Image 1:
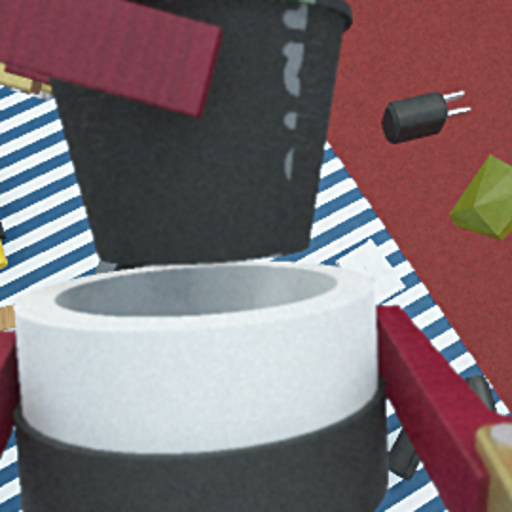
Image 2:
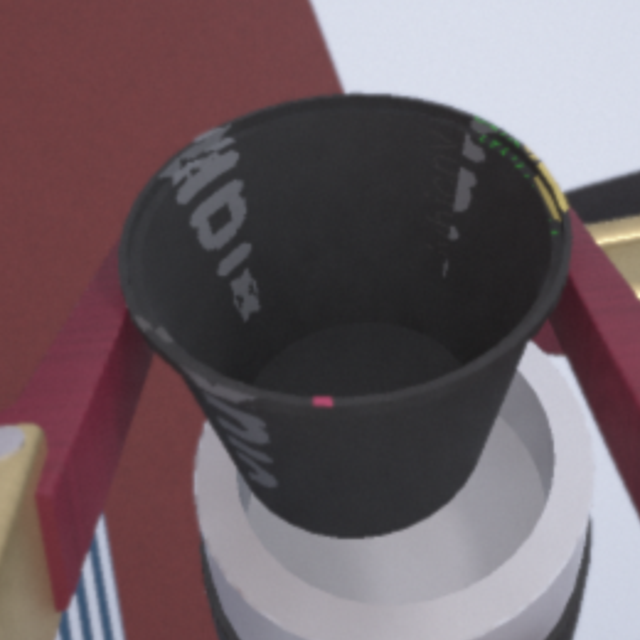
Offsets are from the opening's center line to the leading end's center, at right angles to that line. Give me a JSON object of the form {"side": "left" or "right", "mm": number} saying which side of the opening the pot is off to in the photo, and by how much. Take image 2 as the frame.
{"side": "left", "mm": 6}
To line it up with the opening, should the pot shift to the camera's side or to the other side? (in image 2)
the camera's side
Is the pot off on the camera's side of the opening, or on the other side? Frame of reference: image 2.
the other side
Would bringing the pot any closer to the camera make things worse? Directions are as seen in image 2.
No
